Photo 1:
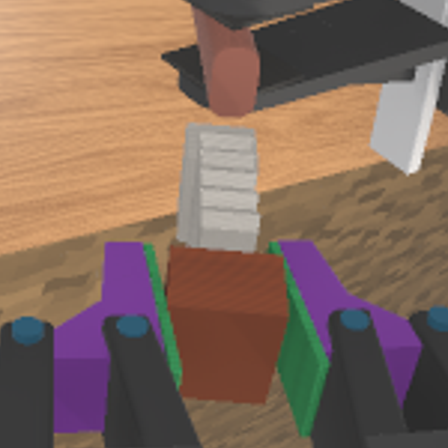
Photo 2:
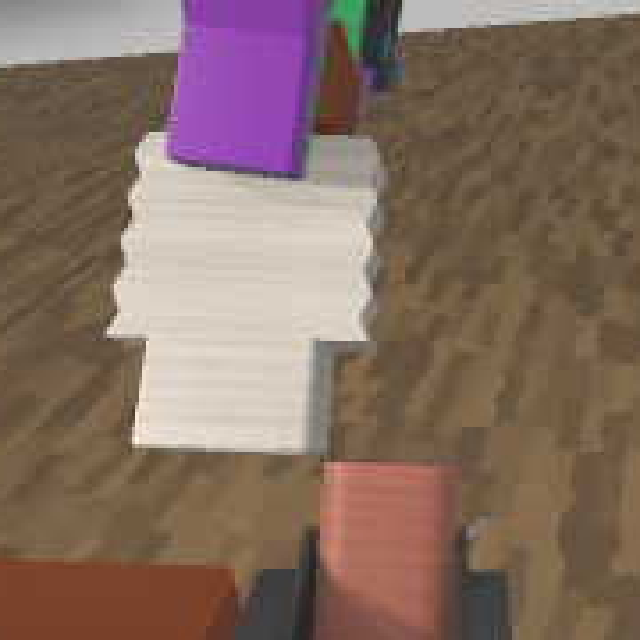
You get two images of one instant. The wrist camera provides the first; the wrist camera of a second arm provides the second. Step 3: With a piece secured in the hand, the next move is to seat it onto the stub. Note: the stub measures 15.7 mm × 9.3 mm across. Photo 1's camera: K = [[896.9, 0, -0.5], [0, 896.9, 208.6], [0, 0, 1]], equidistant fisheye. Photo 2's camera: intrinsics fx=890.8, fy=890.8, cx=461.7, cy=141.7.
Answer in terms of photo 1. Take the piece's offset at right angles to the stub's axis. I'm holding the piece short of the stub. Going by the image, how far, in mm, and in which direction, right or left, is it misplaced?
6.9 mm, left

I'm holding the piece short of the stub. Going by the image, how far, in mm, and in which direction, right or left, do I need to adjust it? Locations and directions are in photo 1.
6.9 mm, right

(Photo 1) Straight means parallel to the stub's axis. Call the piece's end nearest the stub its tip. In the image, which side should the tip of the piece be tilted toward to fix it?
Left

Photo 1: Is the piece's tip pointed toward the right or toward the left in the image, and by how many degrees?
Toward the right, 4°

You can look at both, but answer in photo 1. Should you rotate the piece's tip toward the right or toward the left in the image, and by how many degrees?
Toward the left, 4°

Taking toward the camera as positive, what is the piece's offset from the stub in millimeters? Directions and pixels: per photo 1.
-18.1 mm
